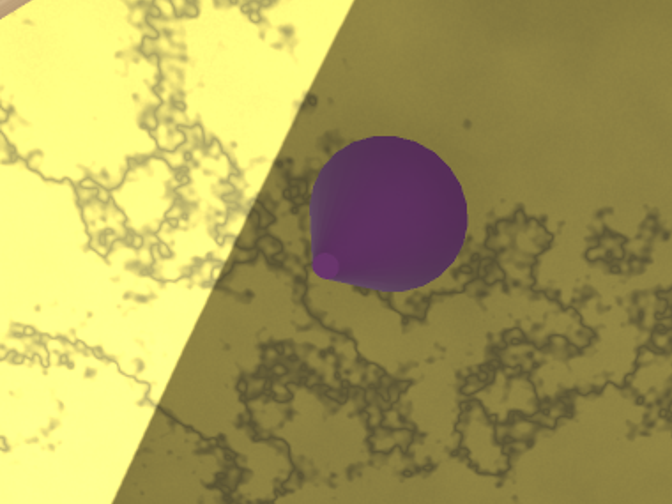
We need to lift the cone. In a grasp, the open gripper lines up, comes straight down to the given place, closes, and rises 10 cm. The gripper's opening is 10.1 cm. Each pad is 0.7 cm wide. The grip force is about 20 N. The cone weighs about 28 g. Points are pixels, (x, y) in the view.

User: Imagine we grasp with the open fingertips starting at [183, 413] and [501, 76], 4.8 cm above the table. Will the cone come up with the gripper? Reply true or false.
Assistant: true
